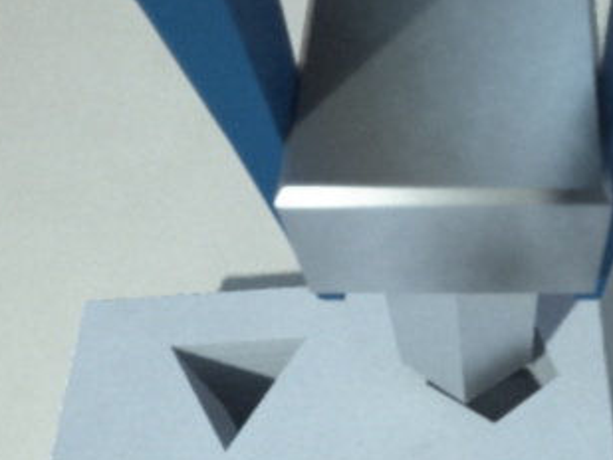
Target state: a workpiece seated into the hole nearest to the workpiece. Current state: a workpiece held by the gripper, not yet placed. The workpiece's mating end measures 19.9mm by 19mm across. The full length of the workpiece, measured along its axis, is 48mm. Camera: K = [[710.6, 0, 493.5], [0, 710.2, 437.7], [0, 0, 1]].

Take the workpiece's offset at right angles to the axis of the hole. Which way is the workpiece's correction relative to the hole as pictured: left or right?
Right

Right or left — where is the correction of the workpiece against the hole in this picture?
Right
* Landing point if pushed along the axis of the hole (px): (467, 349)

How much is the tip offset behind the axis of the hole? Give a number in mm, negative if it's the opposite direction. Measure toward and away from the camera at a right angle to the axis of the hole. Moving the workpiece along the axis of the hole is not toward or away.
2.5

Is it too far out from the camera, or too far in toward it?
Too far out from the camera, 2.5 mm.

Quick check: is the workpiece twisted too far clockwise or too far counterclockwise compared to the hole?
clockwise

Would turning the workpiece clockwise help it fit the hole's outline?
No.
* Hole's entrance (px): (491, 360)
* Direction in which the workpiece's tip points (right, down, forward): [0.00, 0.41, 0.91]
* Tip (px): (466, 343)
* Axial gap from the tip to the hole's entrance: 1.8 mm

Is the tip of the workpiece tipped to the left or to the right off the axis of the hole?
Left

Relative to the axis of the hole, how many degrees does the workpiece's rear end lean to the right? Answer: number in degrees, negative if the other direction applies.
3

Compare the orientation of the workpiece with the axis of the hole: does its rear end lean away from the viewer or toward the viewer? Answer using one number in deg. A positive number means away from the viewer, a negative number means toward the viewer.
0
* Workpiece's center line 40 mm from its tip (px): (452, 140)
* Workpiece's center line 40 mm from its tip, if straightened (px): (433, 143)
